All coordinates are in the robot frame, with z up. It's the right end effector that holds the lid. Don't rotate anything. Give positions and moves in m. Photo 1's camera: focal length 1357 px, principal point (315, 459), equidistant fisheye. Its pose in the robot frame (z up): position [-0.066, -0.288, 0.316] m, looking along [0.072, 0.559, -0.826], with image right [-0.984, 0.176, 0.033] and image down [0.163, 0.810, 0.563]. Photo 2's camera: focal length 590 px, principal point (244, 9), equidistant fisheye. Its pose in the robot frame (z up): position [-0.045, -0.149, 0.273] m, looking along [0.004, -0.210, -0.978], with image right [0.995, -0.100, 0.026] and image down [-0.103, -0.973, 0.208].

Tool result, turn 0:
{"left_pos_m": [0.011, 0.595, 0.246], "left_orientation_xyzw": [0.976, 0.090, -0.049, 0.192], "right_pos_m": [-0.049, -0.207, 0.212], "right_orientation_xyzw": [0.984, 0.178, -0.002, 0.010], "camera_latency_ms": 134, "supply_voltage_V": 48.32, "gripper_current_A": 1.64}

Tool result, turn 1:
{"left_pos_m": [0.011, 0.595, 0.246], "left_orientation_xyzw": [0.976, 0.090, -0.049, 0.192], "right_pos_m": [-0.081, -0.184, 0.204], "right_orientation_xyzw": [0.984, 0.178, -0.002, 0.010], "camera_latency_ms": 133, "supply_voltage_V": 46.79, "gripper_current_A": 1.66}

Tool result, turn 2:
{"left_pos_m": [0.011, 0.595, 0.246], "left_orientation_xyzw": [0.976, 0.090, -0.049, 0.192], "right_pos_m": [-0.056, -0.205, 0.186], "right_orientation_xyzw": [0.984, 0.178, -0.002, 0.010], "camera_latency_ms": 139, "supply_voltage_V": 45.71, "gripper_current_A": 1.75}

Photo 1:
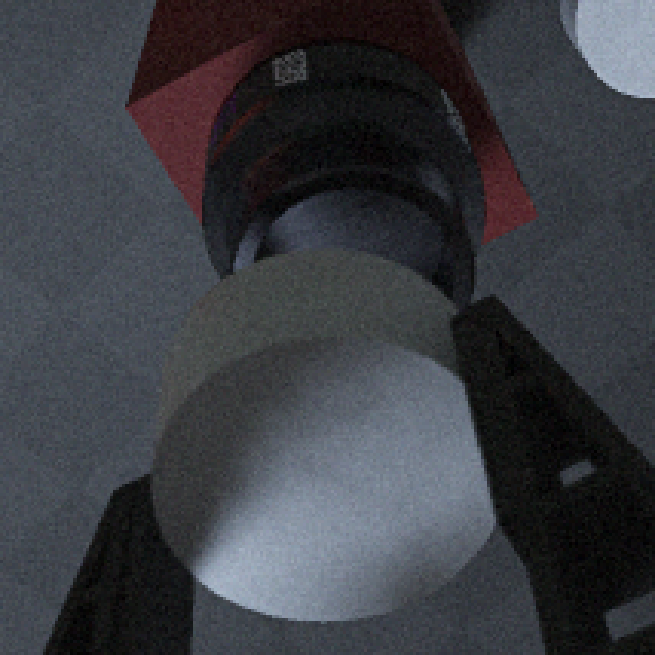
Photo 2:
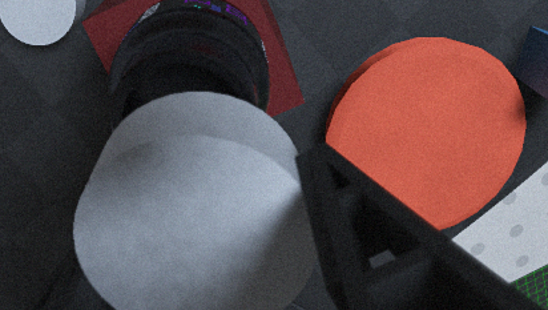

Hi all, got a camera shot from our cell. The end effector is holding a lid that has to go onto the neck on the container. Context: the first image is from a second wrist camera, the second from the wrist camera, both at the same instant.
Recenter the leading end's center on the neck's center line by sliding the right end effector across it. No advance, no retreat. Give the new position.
[-0.061, -0.204, 0.186]
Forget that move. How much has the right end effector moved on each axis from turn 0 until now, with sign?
[-0.007, 0.002, -0.026]
